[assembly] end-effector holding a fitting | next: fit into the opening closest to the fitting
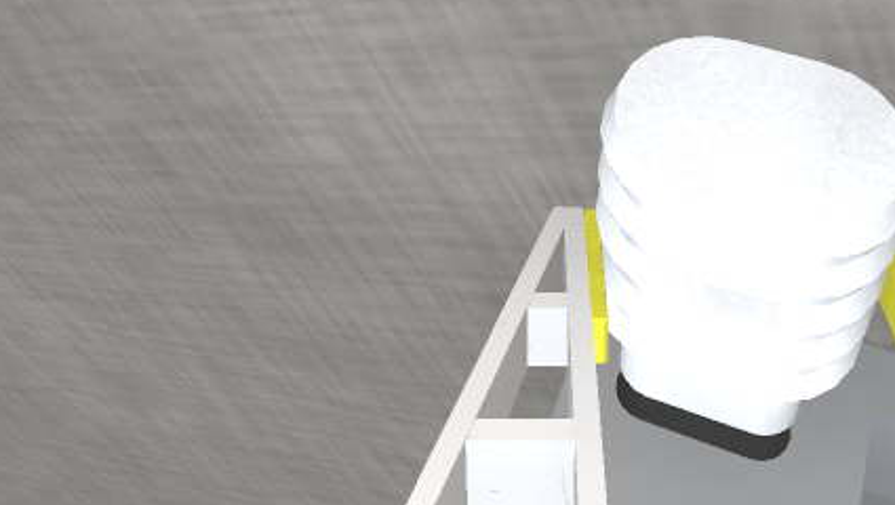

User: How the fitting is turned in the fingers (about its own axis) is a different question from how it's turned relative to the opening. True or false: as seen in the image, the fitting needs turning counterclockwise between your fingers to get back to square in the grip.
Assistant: True
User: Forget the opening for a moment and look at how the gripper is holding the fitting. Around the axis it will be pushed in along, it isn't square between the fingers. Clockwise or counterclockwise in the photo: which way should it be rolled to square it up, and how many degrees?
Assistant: counterclockwise, 20 degrees
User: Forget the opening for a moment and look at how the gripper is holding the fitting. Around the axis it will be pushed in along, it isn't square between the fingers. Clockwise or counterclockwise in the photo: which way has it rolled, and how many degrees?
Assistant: clockwise, 20 degrees
